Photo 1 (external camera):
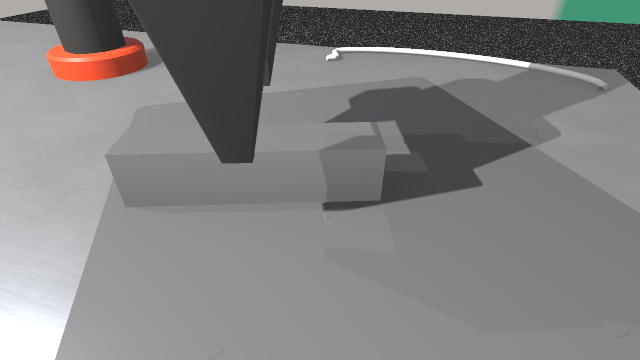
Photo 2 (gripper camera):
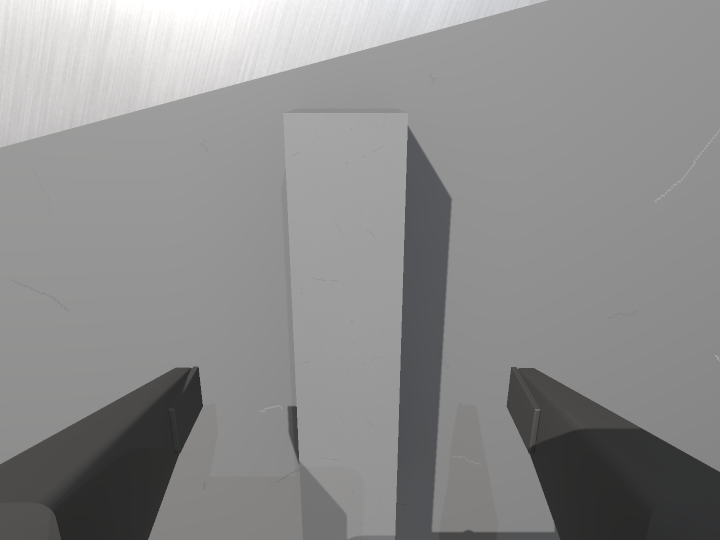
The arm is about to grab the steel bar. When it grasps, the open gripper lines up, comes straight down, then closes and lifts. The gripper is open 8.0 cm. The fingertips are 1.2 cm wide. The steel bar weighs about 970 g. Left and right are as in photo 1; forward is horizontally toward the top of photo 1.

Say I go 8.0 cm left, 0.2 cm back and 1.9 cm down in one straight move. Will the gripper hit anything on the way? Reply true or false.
false
